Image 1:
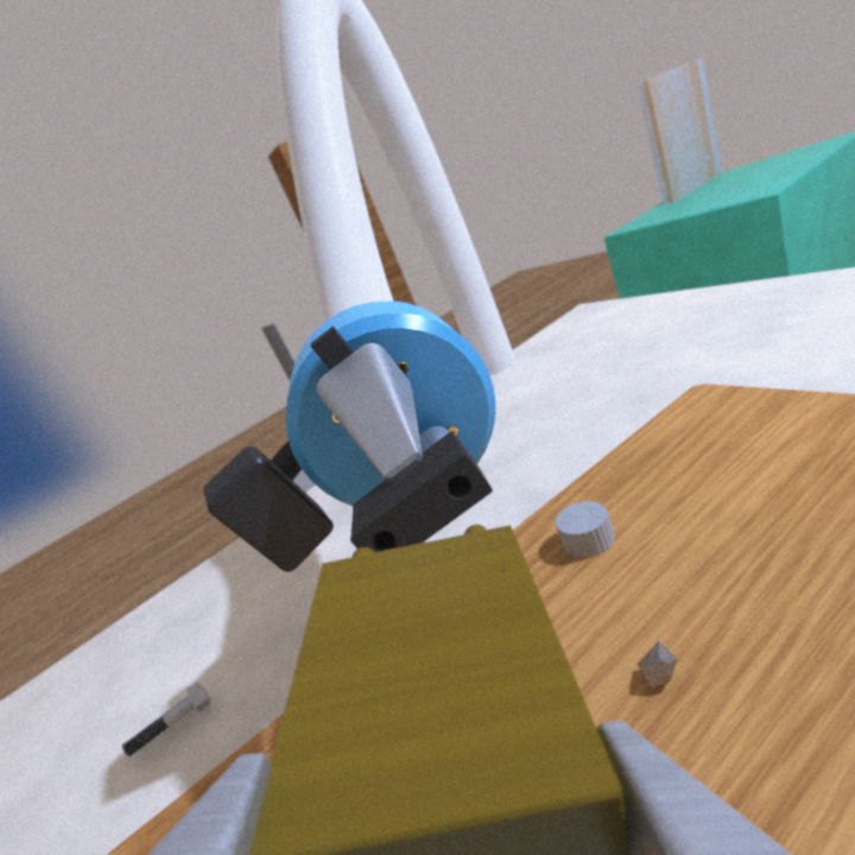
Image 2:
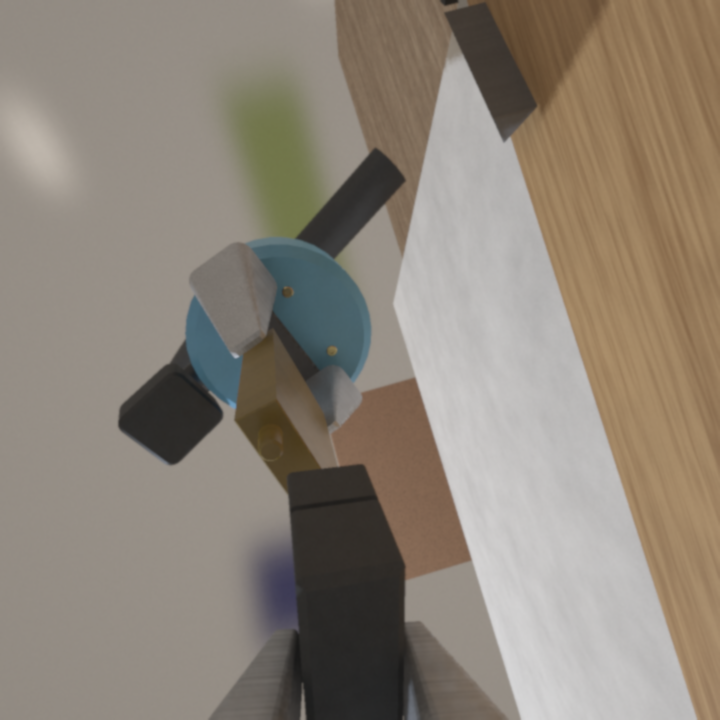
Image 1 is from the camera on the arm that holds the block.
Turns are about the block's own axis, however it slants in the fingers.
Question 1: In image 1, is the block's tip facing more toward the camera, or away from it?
Away

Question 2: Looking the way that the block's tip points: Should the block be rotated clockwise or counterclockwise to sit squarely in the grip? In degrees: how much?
Clockwise, 8 degrees
